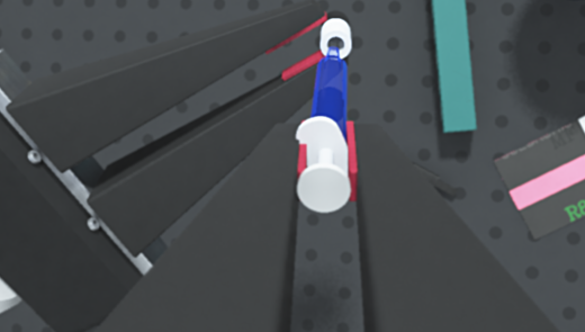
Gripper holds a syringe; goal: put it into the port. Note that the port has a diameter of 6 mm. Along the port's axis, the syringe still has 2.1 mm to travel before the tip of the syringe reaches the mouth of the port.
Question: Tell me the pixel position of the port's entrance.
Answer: [335, 45]
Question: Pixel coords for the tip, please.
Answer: [333, 52]
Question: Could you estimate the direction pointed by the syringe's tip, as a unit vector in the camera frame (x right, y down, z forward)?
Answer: [0.04, -0.45, 0.89]
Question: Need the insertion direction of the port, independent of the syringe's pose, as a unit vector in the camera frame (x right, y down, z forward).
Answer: [0.02, -0.45, 0.89]
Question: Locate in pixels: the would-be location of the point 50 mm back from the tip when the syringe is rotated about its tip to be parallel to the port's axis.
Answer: [333, 116]
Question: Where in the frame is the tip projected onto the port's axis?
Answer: [335, 47]
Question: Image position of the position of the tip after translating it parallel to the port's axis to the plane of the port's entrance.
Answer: [333, 50]
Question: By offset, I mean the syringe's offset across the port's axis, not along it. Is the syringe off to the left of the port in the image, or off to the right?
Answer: It's off to the left.
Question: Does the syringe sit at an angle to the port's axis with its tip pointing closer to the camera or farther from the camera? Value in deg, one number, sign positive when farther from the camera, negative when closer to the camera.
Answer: -1
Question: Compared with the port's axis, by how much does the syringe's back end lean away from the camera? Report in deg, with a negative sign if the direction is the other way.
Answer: 1
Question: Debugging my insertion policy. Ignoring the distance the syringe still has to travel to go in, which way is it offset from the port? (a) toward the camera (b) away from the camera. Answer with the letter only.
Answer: b
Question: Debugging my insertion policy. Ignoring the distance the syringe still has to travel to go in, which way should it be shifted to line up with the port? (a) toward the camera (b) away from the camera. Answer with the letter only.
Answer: a
